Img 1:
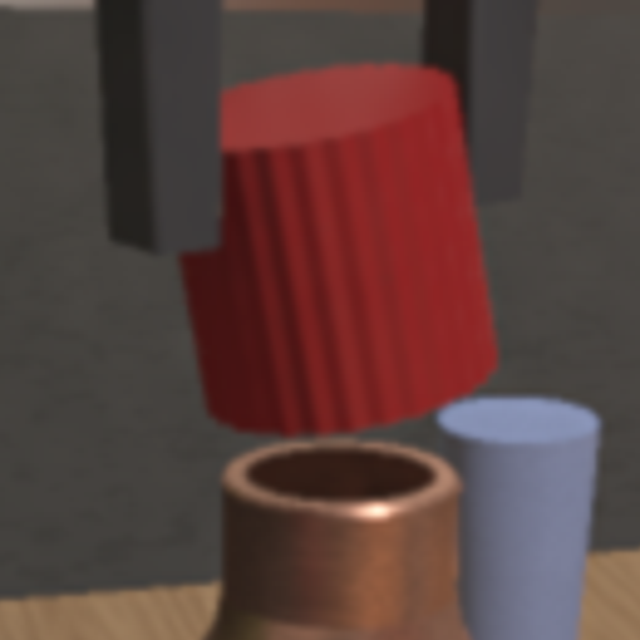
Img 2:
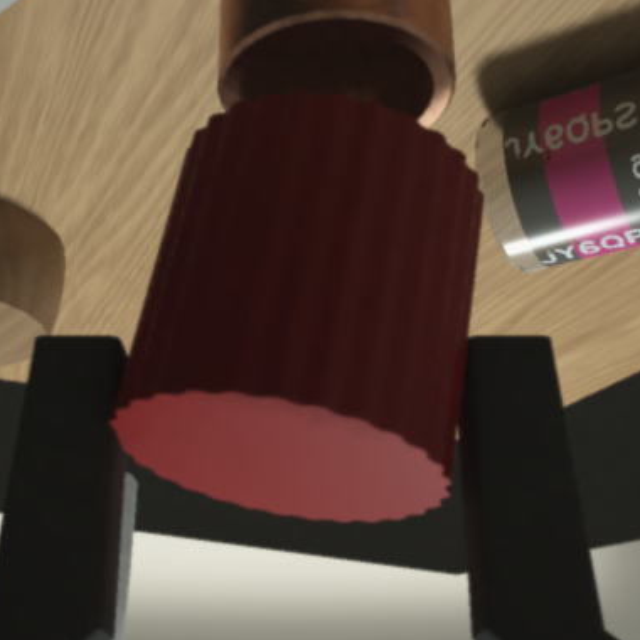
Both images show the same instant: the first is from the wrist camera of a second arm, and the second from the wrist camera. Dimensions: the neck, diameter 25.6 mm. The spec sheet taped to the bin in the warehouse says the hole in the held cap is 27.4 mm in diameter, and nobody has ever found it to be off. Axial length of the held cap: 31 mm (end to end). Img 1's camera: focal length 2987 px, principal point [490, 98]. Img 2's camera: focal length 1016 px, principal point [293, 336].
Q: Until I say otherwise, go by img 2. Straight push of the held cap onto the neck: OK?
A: Not yet. Tilt the held cap's back end 10° to the right and 4° further from the camera, pivoting on its leading end. Shift the held cap 2 mm nearer to the camera. Then push it straight on.
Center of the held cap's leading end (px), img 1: [351, 381]
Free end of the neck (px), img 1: [340, 474]
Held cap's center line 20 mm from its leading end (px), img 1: [320, 203]
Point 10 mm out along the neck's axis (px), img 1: [342, 384]
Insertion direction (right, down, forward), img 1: [-0.03, 0.98, 0.17]
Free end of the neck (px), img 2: [336, 94]
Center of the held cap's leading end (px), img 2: [332, 192]
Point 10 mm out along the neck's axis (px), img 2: [337, 174]
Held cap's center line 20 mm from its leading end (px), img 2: [298, 361]
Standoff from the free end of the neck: 11 mm
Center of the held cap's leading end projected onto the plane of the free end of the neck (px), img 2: [330, 106]
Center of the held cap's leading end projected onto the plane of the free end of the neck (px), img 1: [349, 479]
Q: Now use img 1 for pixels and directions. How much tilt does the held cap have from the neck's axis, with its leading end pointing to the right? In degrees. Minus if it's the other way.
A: 10
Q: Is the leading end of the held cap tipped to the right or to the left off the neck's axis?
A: Right
